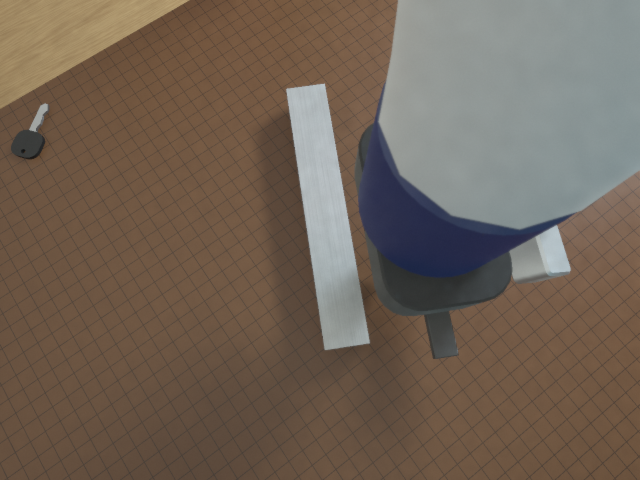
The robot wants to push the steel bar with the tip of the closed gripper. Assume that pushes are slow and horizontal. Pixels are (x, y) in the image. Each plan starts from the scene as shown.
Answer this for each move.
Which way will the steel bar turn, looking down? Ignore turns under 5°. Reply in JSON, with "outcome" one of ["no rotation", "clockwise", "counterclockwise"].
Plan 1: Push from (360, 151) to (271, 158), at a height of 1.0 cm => {"outcome": "counterclockwise"}
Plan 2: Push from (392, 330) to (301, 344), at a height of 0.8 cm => {"outcome": "clockwise"}
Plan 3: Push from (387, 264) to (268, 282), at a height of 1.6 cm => {"outcome": "clockwise"}
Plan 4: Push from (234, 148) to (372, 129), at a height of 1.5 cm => {"outcome": "clockwise"}
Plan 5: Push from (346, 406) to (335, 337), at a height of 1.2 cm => {"outcome": "no rotation"}
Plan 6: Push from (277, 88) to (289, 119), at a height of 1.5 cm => {"outcome": "no rotation"}
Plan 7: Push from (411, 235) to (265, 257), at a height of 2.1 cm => {"outcome": "clockwise"}
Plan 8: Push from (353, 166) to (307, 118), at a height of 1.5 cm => {"outcome": "counterclockwise"}
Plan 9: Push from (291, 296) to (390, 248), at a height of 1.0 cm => {"outcome": "counterclockwise"}
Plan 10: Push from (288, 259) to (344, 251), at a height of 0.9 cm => {"outcome": "counterclockwise"}
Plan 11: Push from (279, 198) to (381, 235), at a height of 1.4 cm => {"outcome": "no rotation"}
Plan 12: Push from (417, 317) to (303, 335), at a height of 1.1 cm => {"outcome": "clockwise"}
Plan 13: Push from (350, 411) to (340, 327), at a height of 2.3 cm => {"outcome": "no rotation"}
